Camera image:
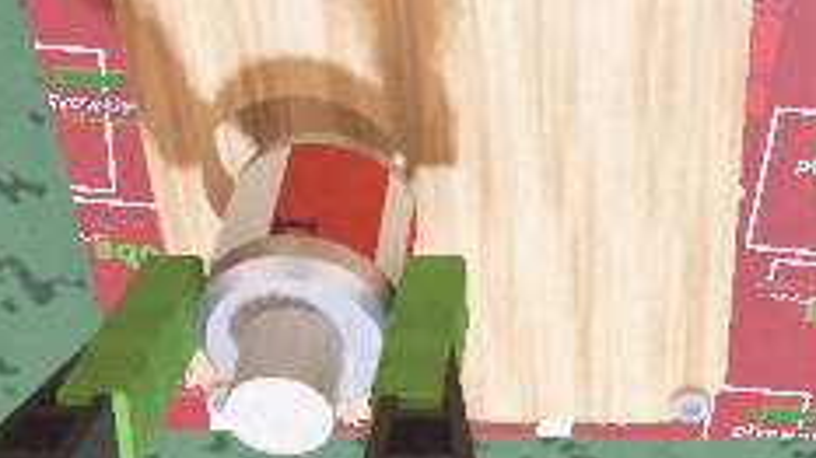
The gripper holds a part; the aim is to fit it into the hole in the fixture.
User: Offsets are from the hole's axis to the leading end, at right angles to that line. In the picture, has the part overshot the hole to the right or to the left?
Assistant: It has overshot to the right.

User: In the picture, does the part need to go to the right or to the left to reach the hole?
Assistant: It needs to go to the left.

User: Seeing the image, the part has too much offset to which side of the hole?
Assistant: The right

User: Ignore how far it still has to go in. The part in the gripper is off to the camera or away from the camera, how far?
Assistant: To the camera, 4.1 mm.
